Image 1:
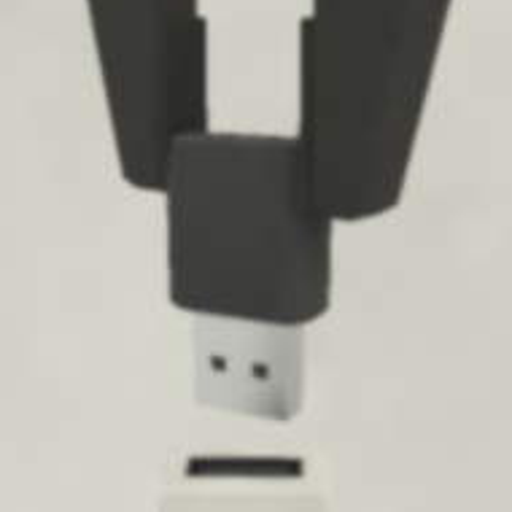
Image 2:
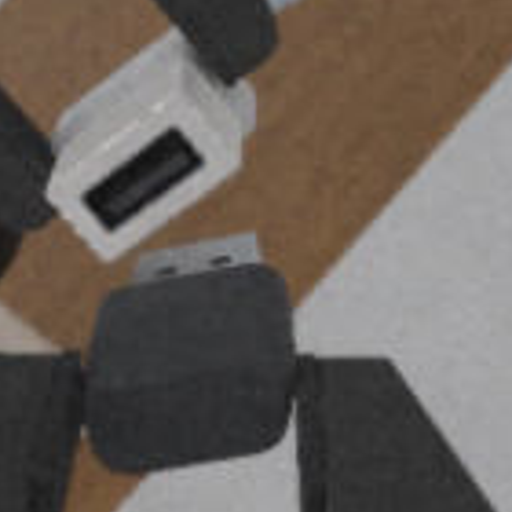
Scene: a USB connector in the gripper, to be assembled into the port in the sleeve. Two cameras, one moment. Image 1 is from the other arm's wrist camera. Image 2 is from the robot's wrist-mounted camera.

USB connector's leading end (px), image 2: (200, 262)
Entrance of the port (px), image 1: (244, 467)
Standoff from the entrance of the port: 2.8 mm
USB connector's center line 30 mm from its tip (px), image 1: (248, 145)
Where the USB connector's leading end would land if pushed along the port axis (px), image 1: (249, 429)

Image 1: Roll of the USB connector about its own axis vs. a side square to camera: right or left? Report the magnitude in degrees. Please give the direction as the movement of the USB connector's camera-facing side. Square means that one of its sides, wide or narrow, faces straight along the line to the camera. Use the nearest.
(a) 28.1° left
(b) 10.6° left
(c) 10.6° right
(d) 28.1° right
a

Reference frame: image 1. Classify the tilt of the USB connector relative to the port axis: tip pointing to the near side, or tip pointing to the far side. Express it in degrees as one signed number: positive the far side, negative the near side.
-0.1
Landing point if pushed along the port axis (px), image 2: (201, 251)
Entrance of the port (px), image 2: (141, 180)
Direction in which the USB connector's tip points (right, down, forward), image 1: [-0.01, 0.89, 0.46]

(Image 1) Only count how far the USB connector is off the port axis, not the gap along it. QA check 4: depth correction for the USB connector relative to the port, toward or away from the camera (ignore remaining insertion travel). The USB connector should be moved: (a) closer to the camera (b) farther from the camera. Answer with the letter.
a

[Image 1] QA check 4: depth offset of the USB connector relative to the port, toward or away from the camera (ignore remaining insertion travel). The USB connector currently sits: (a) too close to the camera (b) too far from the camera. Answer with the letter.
b
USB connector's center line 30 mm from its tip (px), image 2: (185, 417)
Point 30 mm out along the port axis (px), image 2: (111, 314)
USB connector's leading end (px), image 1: (248, 407)

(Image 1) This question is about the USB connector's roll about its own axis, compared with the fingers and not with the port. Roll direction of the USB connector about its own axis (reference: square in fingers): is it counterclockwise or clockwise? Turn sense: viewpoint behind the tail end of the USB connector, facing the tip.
Counterclockwise
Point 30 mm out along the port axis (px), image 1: (242, 187)

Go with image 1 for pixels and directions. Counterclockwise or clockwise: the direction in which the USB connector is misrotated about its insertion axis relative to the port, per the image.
clockwise

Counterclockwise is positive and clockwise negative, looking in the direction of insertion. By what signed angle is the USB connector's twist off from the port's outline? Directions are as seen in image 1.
-25.5°
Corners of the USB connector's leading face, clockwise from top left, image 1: (193, 405), (213, 392), (304, 410), (287, 424)

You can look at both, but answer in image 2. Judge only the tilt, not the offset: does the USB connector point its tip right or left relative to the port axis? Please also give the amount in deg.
0.0°
